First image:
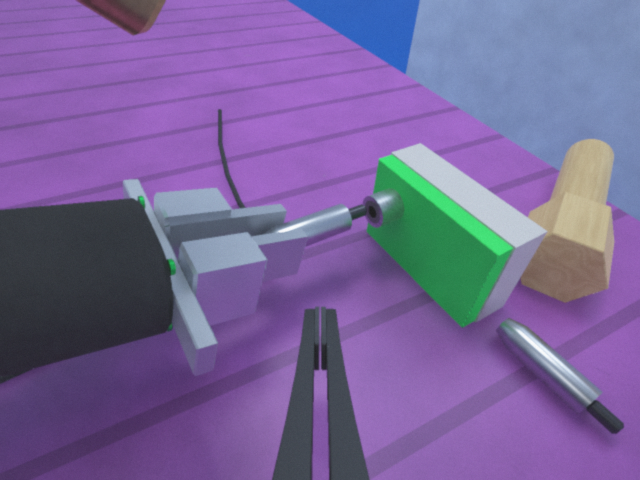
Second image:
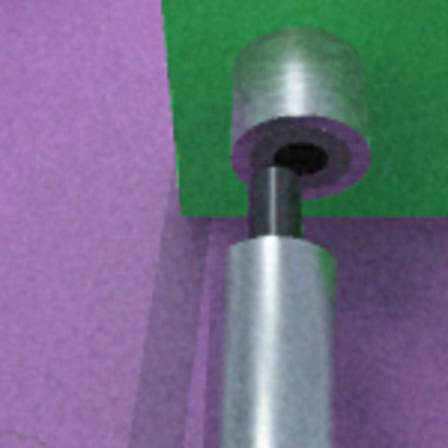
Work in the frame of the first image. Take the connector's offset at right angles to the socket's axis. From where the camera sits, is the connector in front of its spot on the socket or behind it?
behind
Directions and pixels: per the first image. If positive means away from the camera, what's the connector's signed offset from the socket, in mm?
+2 mm
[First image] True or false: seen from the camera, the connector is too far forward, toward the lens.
False
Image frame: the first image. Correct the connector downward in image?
Yes
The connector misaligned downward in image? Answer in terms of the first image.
No
